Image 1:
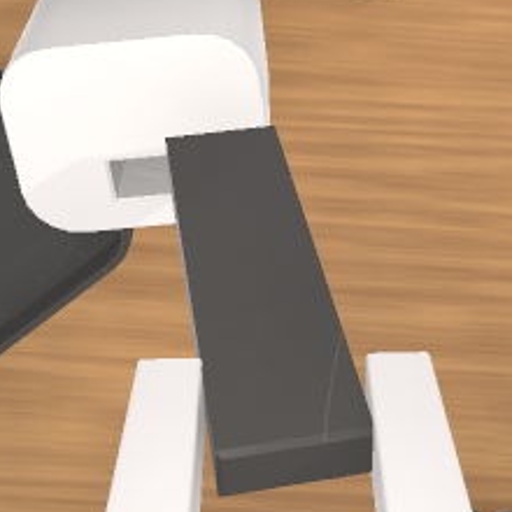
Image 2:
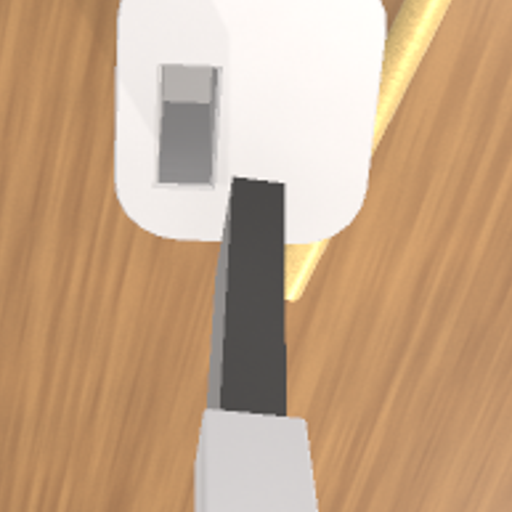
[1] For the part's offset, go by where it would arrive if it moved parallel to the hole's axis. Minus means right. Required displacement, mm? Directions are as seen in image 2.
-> 10.4 mm
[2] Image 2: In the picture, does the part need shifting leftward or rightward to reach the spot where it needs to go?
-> It needs shifting leftward.
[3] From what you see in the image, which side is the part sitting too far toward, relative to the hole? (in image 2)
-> The right
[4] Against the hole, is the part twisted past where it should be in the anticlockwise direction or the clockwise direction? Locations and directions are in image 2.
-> clockwise
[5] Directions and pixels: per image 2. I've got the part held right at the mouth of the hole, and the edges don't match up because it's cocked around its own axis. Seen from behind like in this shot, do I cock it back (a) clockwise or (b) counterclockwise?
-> b
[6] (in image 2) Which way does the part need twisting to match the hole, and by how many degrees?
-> Counterclockwise, 5°
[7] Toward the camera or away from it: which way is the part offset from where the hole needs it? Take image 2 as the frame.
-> Away
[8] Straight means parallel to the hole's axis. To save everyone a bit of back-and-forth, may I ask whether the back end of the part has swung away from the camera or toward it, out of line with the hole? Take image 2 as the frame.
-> Away
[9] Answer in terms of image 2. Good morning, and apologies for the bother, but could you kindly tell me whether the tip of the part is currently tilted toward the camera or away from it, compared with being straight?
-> Toward
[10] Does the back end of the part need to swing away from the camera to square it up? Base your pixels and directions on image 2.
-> No
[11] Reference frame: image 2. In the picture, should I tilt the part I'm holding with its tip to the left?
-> Yes
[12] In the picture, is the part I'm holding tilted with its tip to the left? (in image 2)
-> No
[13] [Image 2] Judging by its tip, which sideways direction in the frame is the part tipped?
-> Right
